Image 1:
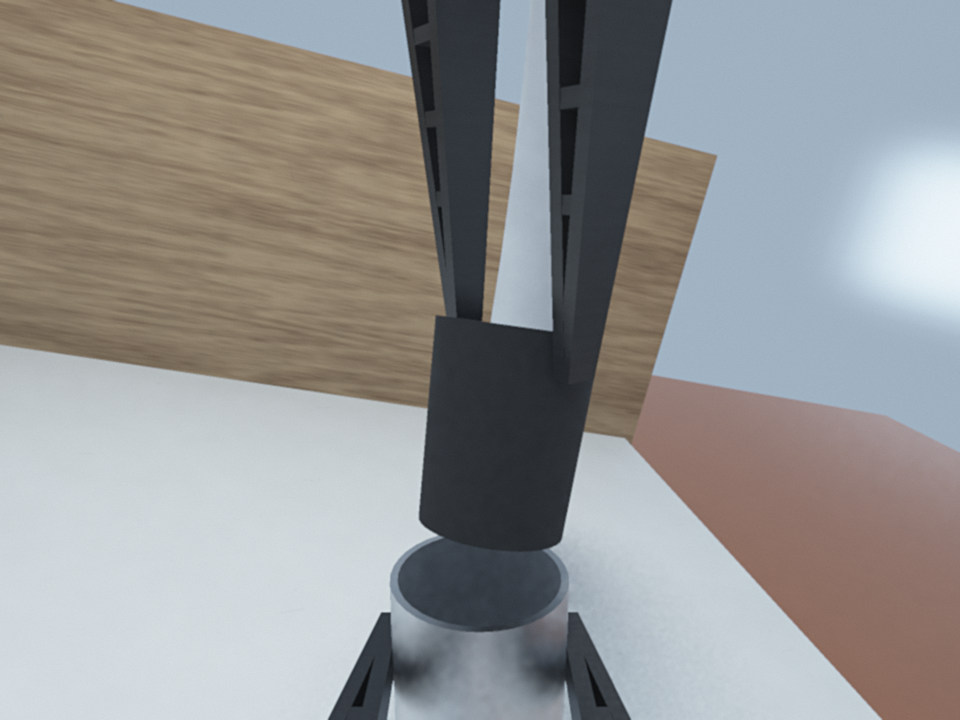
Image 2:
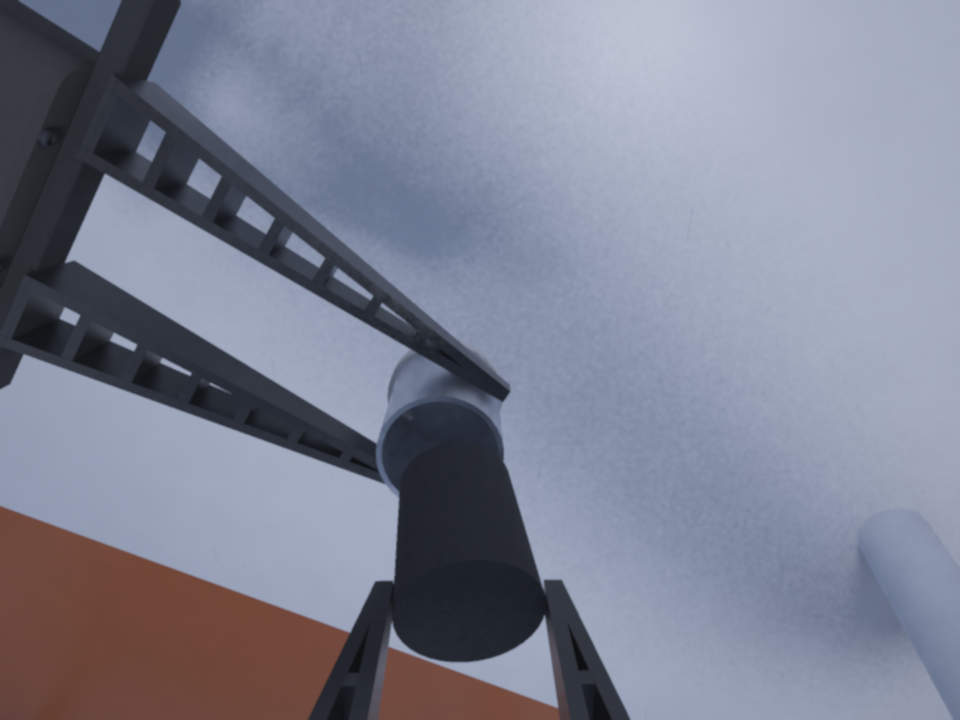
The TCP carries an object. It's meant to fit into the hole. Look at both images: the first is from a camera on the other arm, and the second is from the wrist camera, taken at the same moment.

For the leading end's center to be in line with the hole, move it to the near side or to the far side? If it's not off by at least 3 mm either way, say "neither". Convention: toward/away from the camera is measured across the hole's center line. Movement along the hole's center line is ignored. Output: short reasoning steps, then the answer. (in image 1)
Image 1: leading end at (490, 524), hole at (479, 574)
Image 2: leading end at (455, 486), hole at (440, 455)
Let g be the gap along the axis, d the offset away from image 1's camera, and s the offset to the right in image 1
s ≈ 1.9 mm
In image 1 it looks 8.7 mm out along the axis: 0.84 g + 0.54 d = 8.7
In image 2 it looks 4.3 mm across the axis (right is positive): 0.89 d - 0.46 s = 4.3
Solving: g = 6.6 mm, d = 5.8 mm
Final answer: Near side
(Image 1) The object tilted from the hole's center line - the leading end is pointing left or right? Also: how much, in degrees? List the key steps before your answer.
Leading end at (490, 524)
30 mm back along its center line: (513, 364)
If it were straight, that would be at (490, 368)
The difference has a component of 22.9 px right
At about 5.65 px/mm, that's 22.9 / 5.65 = 4.1 mm
Its back end leans asin(4.1 / 30) = 8° that way, so its leading end points left
Final answer: Left, 8 degrees
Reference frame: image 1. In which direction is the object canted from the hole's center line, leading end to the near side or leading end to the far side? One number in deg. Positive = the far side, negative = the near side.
-12
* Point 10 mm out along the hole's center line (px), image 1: (479, 524)
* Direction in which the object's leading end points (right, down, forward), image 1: [-0.14, 0.99, 0.07]
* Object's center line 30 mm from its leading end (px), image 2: (466, 585)
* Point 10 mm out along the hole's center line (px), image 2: (438, 475)
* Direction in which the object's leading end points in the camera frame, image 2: [-0.11, -0.52, 0.85]
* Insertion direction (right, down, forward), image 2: [-0.02, -0.32, 0.95]
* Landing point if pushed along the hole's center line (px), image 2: (455, 473)
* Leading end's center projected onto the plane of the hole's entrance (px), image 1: (490, 556)
